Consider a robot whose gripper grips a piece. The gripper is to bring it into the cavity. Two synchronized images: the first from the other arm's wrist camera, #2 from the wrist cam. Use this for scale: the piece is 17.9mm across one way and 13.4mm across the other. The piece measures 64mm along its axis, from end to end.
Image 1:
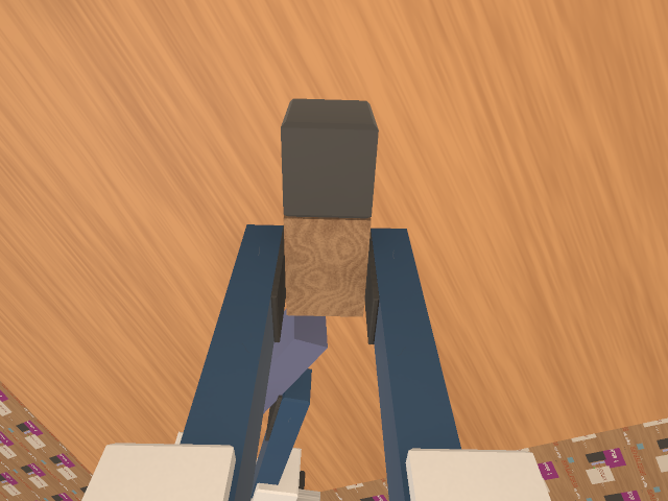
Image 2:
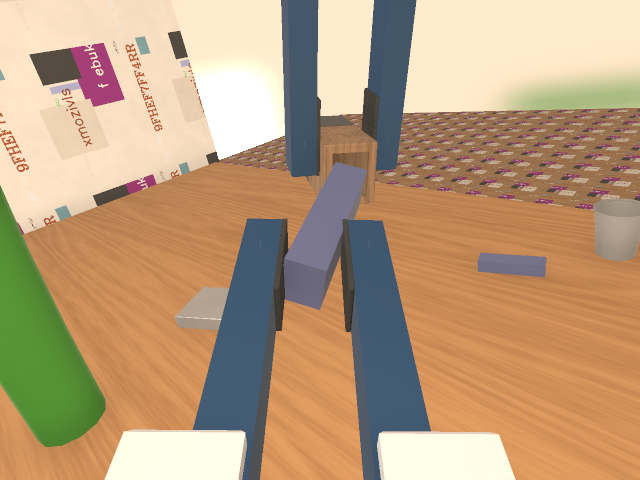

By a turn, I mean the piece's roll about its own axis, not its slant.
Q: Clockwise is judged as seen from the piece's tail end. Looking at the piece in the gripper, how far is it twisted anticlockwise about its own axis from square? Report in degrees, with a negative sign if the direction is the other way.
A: -6.0
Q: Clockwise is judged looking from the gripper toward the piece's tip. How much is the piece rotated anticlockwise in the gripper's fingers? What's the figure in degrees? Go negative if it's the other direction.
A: -6.0
